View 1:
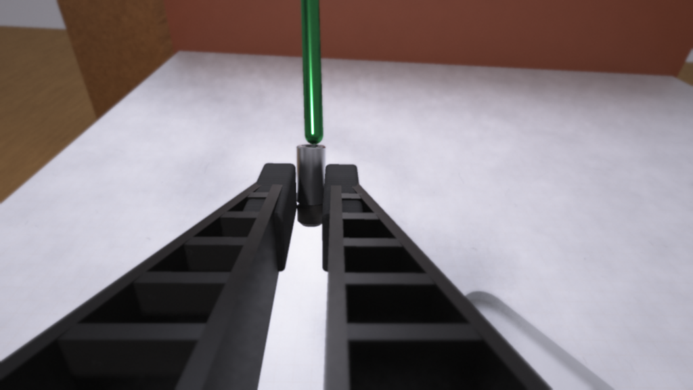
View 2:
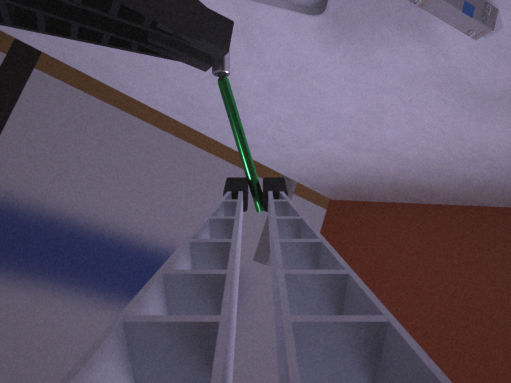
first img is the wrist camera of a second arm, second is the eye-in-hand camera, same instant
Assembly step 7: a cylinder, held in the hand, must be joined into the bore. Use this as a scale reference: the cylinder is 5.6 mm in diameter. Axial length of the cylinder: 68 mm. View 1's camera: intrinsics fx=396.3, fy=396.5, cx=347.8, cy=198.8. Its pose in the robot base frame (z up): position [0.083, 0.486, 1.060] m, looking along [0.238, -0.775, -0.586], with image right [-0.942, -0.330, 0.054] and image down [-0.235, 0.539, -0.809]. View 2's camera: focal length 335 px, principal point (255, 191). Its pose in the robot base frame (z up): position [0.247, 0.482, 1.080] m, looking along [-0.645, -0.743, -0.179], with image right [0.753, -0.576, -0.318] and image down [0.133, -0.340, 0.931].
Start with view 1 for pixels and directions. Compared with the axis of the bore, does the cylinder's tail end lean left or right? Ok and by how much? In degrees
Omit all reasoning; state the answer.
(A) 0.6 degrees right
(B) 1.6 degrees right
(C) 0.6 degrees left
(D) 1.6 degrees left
D

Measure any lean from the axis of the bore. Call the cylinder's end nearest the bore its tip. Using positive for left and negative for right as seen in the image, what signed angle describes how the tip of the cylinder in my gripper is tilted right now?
-1.6°

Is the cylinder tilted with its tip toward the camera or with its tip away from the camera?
It's tilted 18.0° with its tip toward the camera.

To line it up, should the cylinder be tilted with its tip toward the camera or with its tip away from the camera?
Tilt it 18.0° with its tip away from the camera.

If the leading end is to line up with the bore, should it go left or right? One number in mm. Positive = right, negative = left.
-0.9

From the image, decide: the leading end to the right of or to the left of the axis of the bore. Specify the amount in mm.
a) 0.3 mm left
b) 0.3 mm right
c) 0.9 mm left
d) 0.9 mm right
d

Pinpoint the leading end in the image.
(314, 144)

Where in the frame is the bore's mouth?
(311, 145)

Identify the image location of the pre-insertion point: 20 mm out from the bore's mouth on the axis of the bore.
(310, 73)

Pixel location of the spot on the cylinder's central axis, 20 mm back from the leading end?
(312, 77)

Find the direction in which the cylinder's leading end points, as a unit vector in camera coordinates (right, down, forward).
[0.03, 1.00, -0.05]

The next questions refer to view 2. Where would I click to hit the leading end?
(221, 76)

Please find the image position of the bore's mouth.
(221, 74)

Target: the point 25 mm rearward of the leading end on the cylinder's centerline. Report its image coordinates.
(236, 126)

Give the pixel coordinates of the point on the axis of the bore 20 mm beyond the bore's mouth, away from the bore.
(220, 116)

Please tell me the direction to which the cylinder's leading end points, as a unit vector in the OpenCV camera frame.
[-0.29, -0.95, -0.10]

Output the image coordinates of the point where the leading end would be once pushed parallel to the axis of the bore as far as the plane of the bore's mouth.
(221, 75)

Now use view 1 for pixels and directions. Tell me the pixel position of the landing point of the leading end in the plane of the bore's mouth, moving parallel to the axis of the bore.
(314, 145)

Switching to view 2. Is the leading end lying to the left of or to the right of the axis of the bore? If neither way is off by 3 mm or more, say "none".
none
